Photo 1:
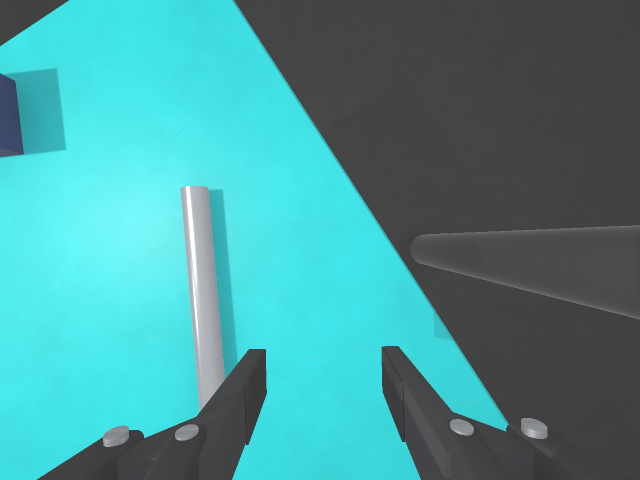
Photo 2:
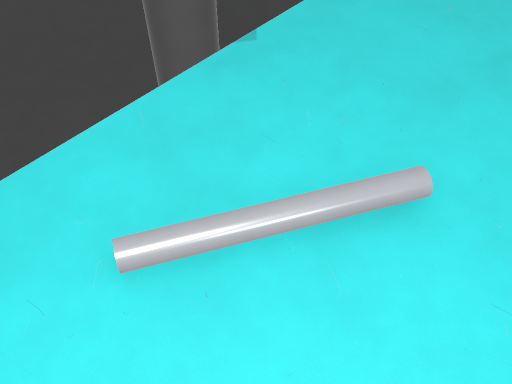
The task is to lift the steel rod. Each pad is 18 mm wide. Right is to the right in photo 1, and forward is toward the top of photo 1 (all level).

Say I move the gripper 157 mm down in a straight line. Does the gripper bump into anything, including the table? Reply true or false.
true
